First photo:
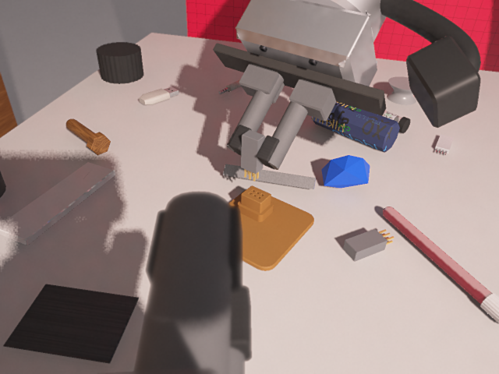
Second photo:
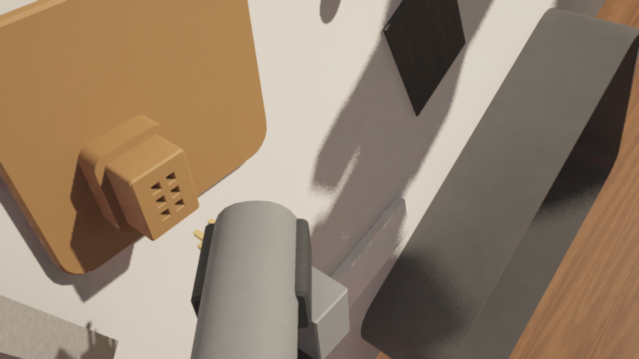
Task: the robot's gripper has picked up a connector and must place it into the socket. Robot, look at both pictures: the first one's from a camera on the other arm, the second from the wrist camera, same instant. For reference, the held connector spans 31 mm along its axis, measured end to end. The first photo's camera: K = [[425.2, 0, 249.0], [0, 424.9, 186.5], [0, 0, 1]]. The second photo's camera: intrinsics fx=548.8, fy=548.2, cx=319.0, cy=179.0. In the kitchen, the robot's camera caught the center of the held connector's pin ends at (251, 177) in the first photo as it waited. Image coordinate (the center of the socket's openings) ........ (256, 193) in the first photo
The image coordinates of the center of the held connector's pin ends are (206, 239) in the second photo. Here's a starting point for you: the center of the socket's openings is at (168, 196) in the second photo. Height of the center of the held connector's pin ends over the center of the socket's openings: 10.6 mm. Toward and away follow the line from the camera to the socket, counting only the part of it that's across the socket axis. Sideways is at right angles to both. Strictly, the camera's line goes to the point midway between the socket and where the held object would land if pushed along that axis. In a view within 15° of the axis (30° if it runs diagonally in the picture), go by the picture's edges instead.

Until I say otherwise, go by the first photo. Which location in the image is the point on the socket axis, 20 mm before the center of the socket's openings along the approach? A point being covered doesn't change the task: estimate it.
(257, 168)
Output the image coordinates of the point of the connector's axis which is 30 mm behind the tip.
(253, 136)
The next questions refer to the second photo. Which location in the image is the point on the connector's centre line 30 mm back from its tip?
(328, 323)
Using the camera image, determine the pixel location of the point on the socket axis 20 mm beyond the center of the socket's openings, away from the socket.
(238, 244)
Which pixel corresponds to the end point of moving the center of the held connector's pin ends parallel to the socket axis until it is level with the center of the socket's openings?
(172, 215)
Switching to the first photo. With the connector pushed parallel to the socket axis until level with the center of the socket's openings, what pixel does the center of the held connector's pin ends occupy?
(250, 190)
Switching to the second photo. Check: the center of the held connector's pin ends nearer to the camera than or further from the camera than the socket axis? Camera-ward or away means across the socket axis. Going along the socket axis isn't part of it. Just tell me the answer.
Further
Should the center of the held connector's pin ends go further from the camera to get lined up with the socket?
No
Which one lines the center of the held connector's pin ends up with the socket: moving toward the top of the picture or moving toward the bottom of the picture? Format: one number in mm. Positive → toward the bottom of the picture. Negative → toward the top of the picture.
-3
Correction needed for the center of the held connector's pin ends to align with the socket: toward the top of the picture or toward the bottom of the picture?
Up
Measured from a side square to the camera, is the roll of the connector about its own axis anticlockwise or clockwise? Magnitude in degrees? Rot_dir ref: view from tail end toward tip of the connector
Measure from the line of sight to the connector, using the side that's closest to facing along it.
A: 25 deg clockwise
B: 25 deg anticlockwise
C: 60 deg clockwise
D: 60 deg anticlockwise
A
